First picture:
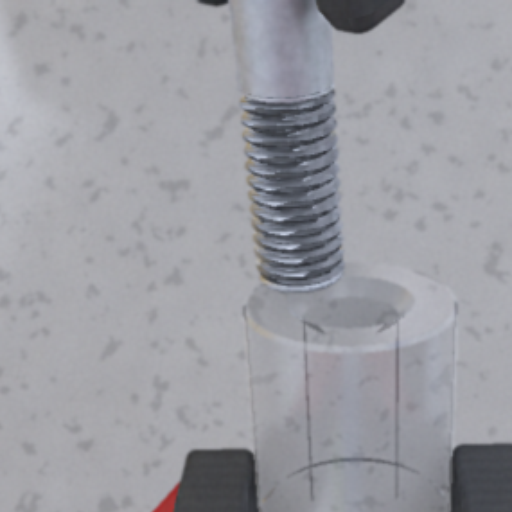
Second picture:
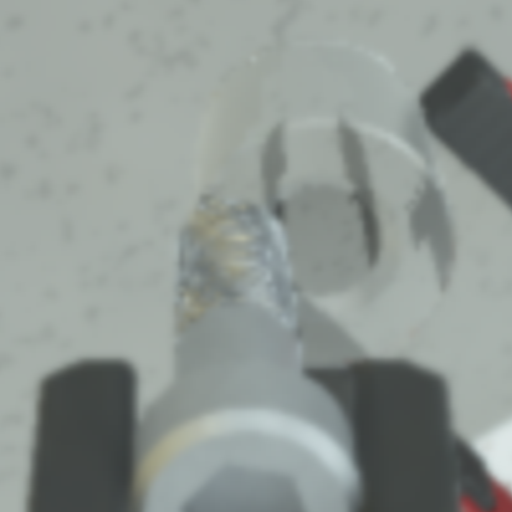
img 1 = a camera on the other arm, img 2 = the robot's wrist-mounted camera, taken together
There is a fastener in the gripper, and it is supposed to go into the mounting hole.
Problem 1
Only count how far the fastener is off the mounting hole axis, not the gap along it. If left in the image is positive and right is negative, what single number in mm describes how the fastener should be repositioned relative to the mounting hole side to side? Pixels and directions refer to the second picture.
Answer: -6.4 mm

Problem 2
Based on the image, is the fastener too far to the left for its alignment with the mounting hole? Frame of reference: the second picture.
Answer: Yes

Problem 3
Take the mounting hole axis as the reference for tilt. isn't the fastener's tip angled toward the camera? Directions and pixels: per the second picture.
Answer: yes

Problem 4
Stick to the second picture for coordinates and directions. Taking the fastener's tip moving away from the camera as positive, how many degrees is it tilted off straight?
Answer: -4°

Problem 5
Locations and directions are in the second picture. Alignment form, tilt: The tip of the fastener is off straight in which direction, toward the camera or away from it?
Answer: The tip is off straight by 4° toward the camera.
